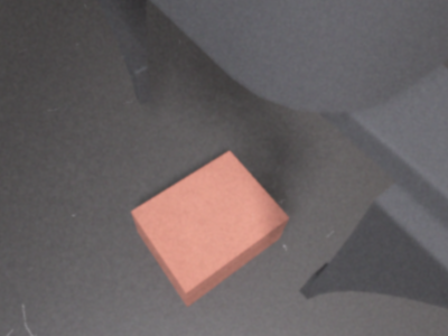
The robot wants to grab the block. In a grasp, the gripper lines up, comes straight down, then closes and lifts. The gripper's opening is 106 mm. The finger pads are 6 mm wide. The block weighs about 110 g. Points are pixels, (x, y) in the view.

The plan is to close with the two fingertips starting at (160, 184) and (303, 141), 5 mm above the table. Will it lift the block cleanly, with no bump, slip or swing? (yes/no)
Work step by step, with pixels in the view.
Way in: clear.
Between the pads: nothing. They close 3 mm to the side of it.
Answer: no
